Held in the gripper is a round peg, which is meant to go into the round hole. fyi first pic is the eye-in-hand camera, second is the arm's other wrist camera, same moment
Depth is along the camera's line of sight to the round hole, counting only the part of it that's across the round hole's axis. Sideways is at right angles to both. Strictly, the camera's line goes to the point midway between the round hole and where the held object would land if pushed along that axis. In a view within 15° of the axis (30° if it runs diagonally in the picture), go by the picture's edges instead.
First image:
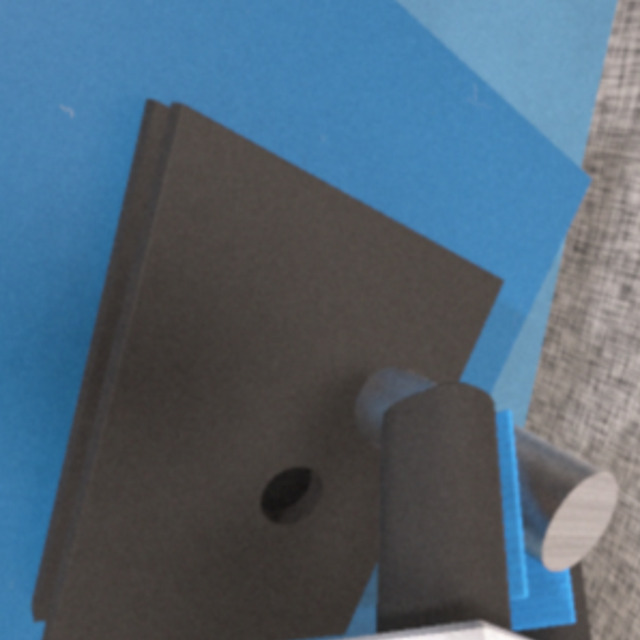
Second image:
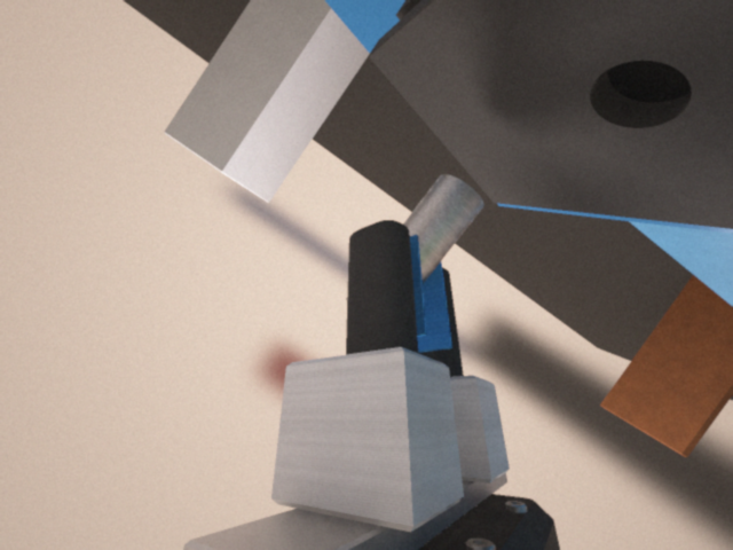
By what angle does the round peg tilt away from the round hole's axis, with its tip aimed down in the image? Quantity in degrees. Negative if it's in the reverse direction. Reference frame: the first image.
3
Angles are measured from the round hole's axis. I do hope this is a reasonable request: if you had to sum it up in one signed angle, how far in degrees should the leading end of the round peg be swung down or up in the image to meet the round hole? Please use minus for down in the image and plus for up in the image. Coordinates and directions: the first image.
+3°
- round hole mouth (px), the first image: [292, 496]
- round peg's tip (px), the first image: [388, 405]
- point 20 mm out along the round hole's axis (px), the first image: [325, 535]
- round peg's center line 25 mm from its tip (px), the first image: [462, 450]
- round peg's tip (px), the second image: [460, 192]
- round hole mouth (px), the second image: [635, 97]
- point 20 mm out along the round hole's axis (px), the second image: [584, 170]
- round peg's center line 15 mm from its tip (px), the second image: [434, 226]
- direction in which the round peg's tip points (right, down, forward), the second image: [0.61, -0.79, -0.05]
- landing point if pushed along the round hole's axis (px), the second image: [504, 128]
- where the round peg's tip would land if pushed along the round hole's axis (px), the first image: [333, 364]
